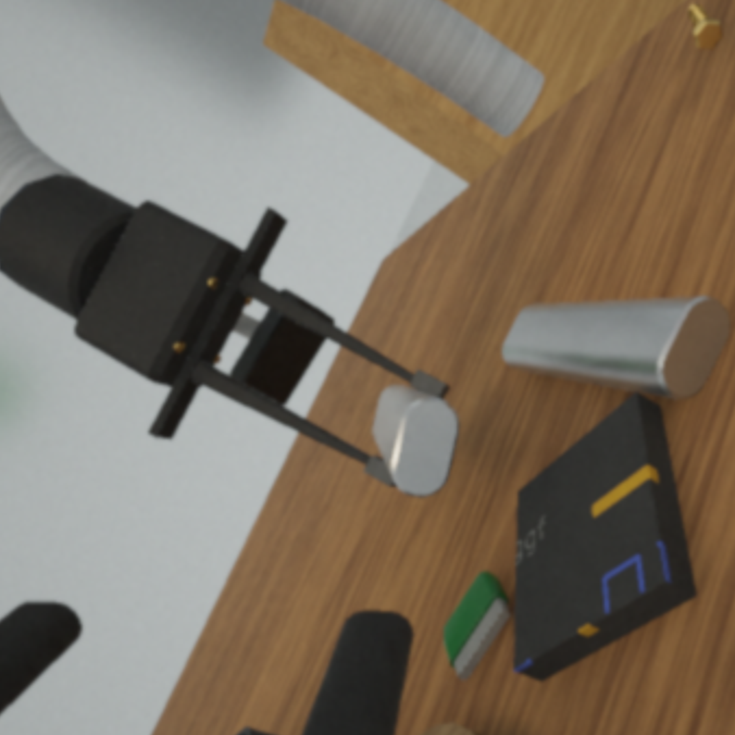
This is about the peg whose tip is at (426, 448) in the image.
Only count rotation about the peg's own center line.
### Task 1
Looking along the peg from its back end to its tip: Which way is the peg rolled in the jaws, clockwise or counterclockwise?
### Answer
clockwise
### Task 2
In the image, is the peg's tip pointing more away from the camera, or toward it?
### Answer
toward
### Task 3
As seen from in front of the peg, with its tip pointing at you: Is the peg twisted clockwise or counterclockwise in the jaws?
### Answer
counterclockwise
